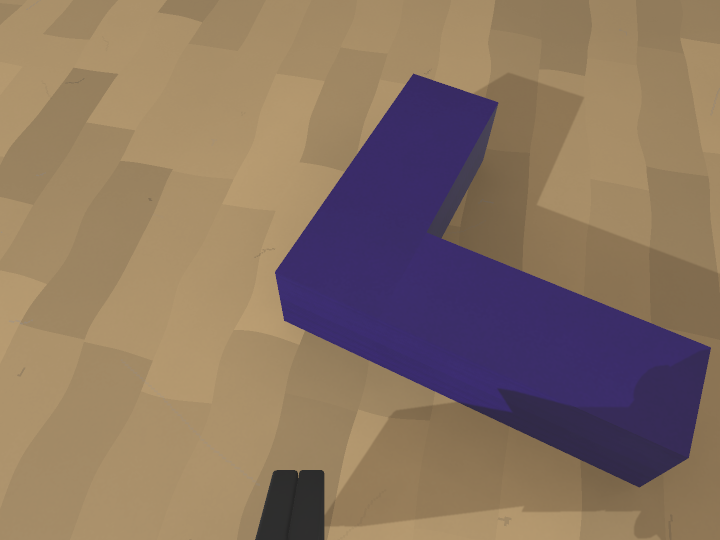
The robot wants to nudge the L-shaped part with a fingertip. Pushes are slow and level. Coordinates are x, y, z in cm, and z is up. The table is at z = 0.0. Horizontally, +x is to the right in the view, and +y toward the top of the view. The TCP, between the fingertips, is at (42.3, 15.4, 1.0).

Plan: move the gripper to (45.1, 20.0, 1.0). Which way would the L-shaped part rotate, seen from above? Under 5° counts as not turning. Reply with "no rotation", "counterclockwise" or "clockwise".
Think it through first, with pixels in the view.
The push goes from (299, 508) to (423, 308).
In the view, it goes mostly up.
The center of mass is at (452, 270).
The push's line passes through the center of mass.
Pushing up, through the center of mass, slides it with almost no turn.
Answer: no rotation
